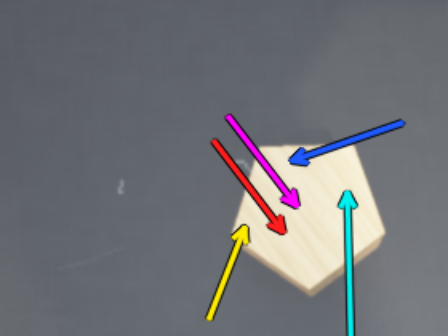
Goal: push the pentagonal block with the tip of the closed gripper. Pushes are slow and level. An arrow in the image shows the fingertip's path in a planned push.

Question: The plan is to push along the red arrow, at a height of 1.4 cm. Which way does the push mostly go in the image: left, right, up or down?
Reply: down

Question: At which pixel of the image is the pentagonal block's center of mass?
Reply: (309, 218)

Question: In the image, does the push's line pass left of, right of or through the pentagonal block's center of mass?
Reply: Left of it

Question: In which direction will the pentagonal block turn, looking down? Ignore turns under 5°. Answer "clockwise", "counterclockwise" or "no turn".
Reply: counterclockwise
